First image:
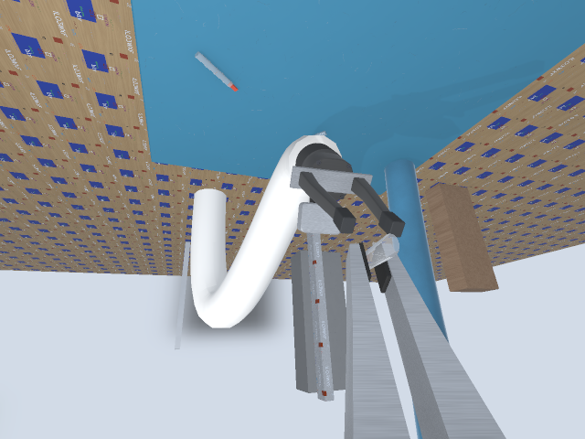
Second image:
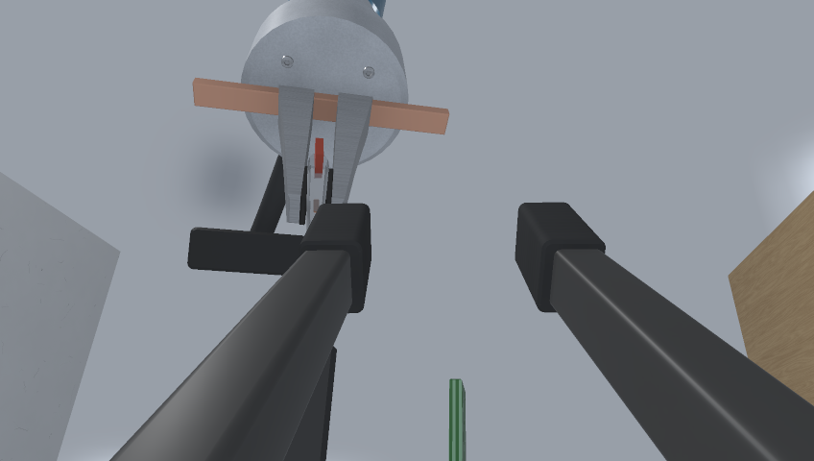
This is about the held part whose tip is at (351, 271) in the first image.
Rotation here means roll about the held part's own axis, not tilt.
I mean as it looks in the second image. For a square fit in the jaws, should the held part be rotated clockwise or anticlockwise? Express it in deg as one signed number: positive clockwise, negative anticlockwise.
6
